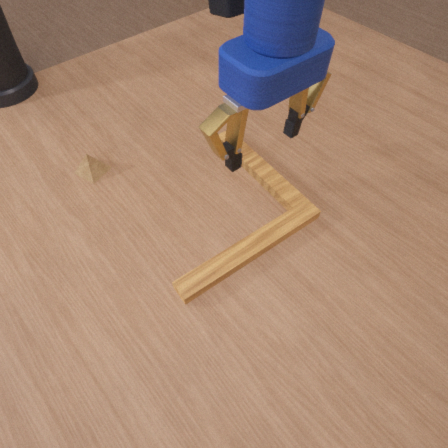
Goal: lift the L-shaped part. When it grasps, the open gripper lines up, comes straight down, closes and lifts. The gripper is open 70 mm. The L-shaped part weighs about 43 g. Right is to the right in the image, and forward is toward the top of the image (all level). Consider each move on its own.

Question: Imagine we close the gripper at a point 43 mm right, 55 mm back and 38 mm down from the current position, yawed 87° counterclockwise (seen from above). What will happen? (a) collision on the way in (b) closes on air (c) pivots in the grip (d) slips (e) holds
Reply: a

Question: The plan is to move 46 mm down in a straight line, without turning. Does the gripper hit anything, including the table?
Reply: Yes

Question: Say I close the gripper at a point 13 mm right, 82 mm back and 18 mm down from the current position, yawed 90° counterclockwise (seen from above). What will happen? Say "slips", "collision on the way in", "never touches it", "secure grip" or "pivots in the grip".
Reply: never touches it

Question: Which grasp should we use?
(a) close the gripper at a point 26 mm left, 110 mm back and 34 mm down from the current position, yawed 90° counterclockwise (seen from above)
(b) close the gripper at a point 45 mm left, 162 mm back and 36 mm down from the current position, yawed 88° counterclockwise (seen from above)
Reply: (a)

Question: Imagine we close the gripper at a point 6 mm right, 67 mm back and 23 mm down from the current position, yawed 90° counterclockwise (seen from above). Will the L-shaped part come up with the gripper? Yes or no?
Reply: No

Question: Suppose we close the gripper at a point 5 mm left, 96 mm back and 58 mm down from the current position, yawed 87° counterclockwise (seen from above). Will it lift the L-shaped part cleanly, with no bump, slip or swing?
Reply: No.
